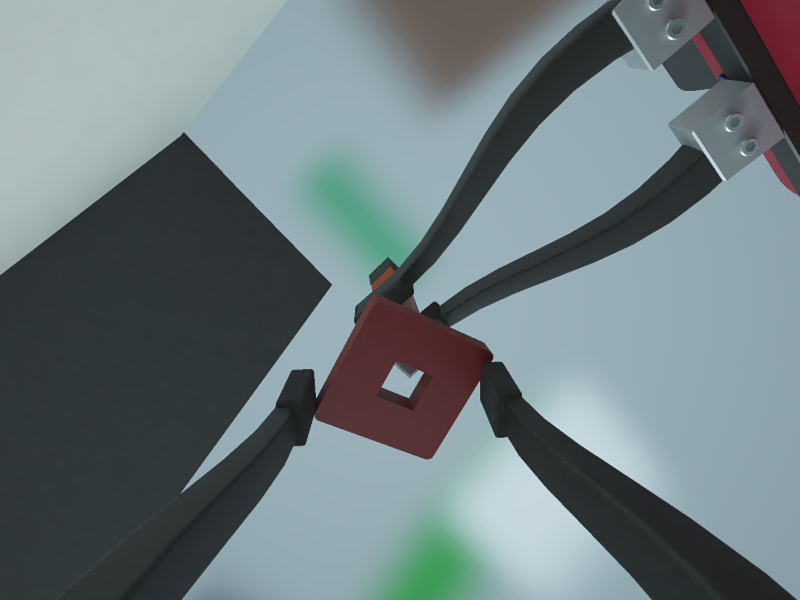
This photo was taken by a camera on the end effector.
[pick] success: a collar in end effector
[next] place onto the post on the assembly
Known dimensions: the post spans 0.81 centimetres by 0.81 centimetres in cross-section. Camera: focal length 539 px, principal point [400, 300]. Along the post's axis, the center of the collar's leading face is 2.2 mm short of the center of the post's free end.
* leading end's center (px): [400, 374]
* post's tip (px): [410, 360]
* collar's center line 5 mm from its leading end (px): [404, 384]
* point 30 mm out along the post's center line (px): [429, 430]
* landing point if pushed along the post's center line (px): [399, 370]
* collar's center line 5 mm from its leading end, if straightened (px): [403, 384]

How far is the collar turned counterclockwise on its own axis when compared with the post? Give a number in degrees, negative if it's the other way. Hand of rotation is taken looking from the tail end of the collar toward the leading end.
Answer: 18

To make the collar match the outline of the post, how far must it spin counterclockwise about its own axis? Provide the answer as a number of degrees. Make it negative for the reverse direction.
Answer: -18

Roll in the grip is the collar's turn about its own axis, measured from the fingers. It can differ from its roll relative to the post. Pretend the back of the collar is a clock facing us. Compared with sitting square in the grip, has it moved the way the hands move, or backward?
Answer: It has moved the way the hands move, 30°.

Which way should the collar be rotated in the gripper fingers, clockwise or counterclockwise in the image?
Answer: Counterclockwise

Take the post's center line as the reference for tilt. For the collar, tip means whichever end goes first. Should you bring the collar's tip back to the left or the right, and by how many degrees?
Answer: The right, 3°

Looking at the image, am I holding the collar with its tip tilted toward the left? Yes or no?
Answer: Yes

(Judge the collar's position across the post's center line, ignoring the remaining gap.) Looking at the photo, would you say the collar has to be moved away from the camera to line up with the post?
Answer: No
